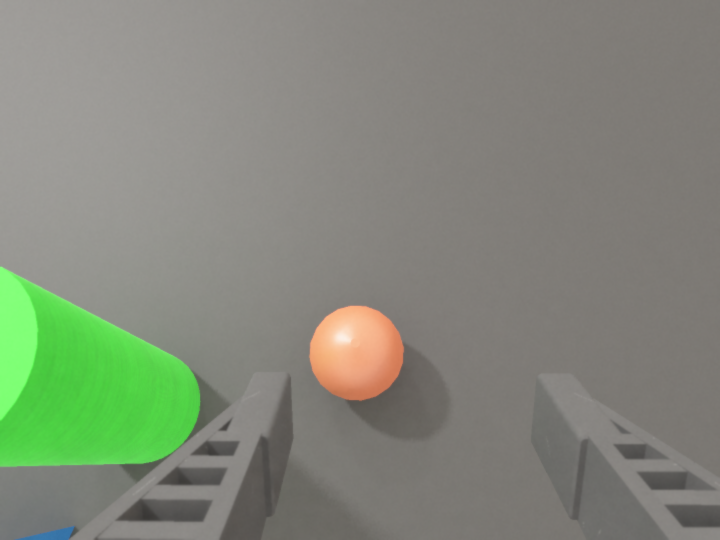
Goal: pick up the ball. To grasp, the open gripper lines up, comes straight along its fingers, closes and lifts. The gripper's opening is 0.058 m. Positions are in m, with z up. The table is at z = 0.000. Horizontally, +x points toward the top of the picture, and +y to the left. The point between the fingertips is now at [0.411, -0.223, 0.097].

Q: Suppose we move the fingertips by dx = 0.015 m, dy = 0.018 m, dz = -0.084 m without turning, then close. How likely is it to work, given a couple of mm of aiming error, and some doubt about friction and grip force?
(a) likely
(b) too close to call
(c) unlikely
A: b

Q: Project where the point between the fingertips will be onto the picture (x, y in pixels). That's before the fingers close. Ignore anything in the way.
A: [349, 387]
